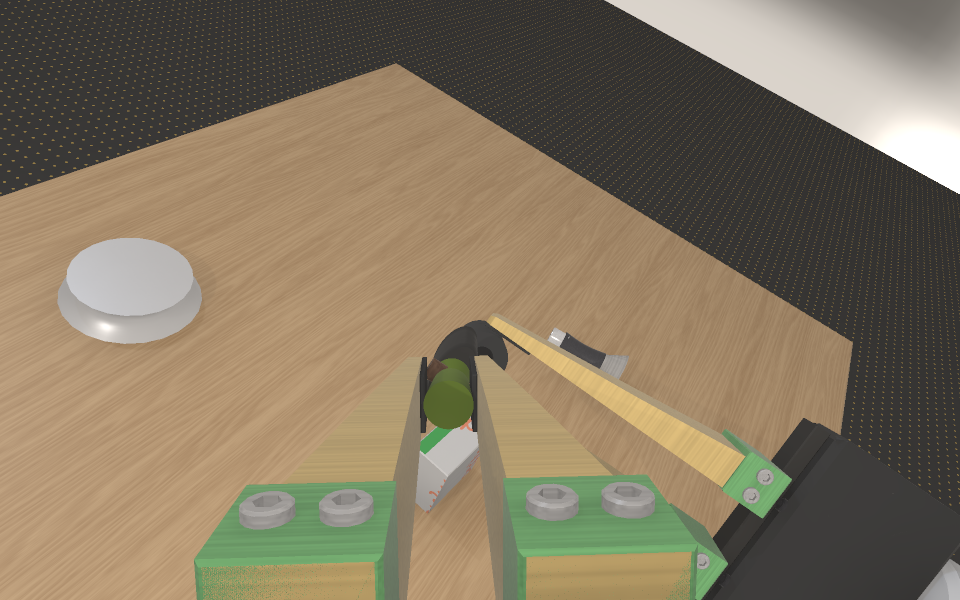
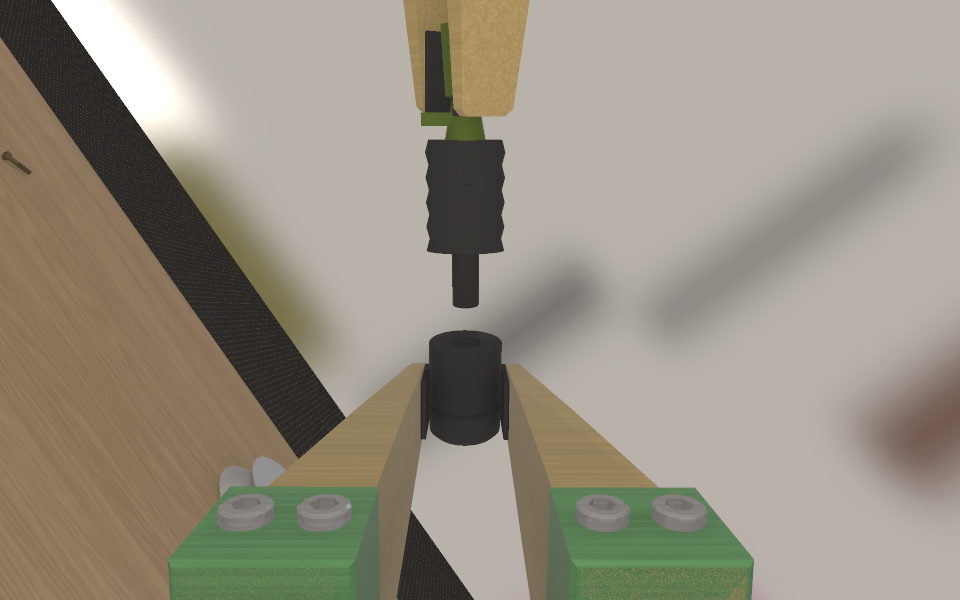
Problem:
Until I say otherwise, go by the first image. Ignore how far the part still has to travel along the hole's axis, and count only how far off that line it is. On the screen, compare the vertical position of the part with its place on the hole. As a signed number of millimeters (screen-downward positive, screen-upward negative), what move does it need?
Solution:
+6.3 mm

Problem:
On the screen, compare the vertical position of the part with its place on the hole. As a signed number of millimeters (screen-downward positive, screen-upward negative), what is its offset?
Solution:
-6.3 mm

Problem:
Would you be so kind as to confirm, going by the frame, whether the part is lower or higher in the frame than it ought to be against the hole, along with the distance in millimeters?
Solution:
Higher, 6.3 mm

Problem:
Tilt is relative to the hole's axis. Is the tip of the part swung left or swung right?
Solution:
It's swung right.

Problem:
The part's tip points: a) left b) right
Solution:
b

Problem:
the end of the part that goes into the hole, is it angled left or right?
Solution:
right

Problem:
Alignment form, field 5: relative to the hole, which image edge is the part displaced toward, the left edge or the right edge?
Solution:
Left edge

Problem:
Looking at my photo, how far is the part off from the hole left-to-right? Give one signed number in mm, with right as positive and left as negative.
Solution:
-9.4 mm

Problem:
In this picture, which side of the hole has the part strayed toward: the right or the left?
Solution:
It has strayed toward the left.
